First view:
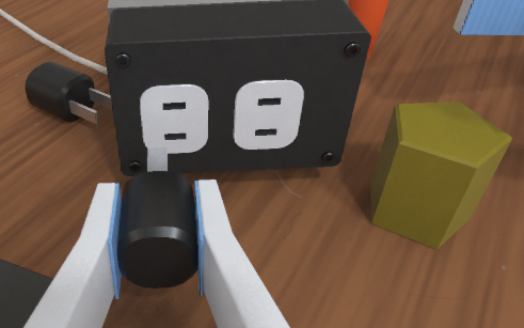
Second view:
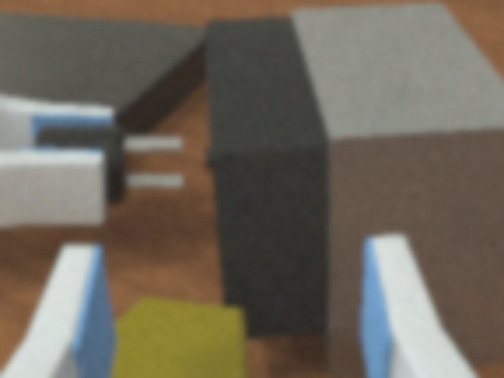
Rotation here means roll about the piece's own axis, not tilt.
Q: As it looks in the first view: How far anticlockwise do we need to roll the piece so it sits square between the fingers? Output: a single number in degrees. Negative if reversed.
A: 0
